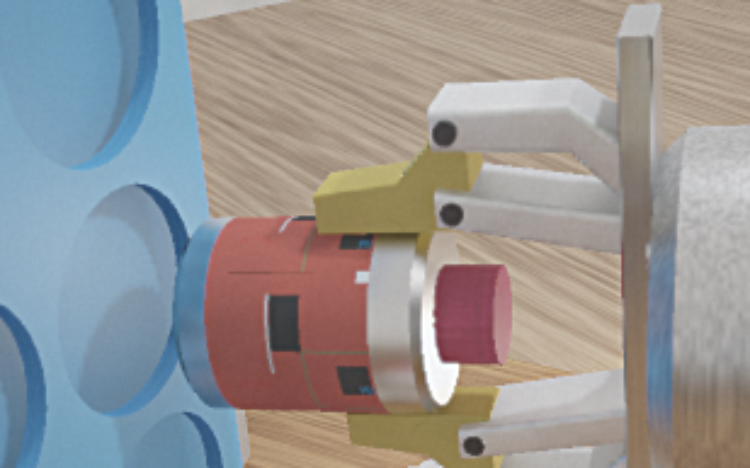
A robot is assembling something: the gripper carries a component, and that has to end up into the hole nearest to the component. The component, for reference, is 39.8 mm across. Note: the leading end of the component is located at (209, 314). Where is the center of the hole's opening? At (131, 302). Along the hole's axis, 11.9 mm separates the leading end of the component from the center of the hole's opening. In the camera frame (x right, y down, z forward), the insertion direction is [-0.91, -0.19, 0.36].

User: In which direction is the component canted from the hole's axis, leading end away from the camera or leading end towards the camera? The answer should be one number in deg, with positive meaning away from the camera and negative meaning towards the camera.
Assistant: -7

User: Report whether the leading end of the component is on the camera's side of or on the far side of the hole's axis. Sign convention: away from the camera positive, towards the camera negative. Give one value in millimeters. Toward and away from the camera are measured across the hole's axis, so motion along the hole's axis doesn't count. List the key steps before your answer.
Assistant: Leading end at (209, 314), hole at (131, 302)
Gap along the axis ≈ 11.9 mm
Pushed straight in, it lands at (161, 306)
Its miss has a component of 29.9 px away from the camera
Scale that way ≈ 2.68 px/mm
Offset = 29.9 / 2.68 = 11.2 mm
So: 11.2

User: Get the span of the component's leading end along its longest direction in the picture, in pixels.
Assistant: 170

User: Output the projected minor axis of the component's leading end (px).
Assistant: 68

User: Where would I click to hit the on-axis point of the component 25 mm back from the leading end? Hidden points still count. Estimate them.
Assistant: (322, 314)

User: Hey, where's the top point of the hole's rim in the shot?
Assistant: (148, 185)

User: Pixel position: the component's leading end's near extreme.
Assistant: (172, 306)

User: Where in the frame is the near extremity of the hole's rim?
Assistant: (59, 290)

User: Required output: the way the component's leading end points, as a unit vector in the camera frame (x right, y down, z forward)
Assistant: [-0.97, -0.03, 0.26]

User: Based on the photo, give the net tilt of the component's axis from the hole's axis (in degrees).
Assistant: 11
